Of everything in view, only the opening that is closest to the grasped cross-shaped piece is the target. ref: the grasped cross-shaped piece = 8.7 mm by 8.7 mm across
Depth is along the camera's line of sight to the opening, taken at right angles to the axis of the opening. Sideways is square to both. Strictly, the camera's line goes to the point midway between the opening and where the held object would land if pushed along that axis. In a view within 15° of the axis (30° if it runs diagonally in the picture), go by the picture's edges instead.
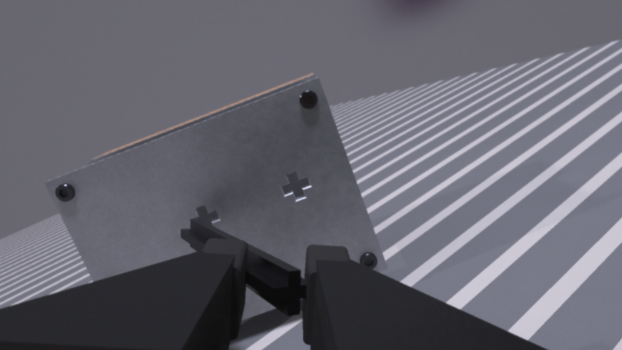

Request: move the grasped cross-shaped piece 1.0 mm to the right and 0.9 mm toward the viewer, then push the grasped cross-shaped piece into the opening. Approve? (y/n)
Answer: No. Swing the grasped cross-shaped piece's rear end 18° to the left and 21° away from the viewer, pivoting on its leading end. Twist it 24° anticlockwise, as seen from its rear end. Then make that move, and slide it straight in.
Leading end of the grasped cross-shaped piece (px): (194, 232)
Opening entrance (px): (204, 219)
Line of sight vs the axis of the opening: 20°
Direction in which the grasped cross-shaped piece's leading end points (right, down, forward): [-0.44, -0.06, 0.89]
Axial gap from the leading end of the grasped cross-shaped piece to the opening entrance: 12.4 mm
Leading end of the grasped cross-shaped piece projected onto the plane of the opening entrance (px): (201, 220)
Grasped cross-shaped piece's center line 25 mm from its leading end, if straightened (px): (176, 262)
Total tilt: 27°
